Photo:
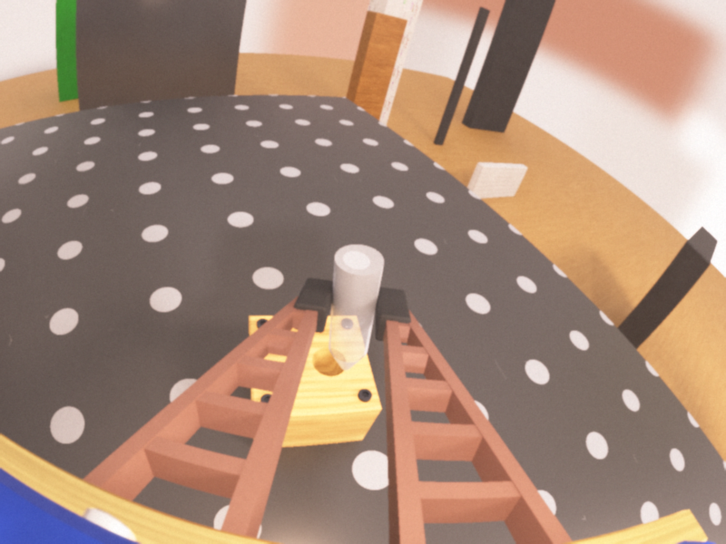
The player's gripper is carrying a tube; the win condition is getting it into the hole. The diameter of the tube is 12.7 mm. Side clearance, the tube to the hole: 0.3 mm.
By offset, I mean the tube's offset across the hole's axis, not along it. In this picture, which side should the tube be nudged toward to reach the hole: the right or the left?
It should be nudged toward the left.

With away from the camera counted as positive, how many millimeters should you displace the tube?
6.9 mm

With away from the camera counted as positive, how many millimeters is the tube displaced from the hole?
-6.9 mm

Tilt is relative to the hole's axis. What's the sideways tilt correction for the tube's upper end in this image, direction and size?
Right, 7°

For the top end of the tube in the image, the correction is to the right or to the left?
right

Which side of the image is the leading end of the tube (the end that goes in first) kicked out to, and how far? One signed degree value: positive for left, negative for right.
-7°
